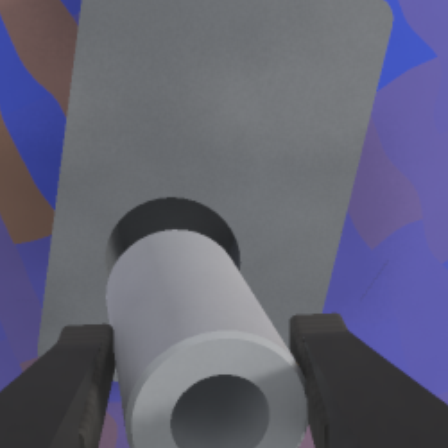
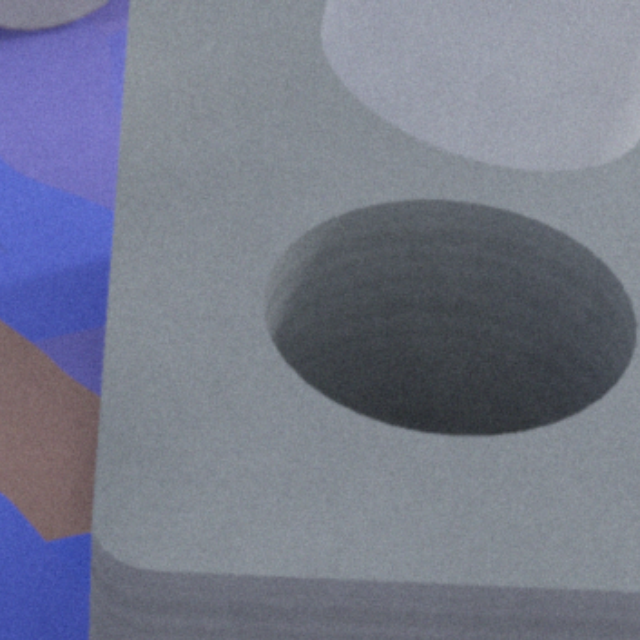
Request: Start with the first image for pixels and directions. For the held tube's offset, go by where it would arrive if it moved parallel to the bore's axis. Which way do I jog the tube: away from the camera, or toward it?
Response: away
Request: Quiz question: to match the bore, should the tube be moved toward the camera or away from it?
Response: Away from it
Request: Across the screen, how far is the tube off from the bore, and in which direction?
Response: 1 mm to the right
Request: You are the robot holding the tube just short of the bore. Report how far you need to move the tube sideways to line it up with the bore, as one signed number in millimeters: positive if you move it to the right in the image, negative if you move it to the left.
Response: -1 mm
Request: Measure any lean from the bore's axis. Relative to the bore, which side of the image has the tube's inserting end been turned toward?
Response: Left
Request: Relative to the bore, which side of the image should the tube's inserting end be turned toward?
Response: Right
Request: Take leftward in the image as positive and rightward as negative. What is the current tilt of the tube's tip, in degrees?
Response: 10°
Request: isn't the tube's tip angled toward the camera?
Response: no
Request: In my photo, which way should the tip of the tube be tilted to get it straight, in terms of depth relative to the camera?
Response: Toward the camera
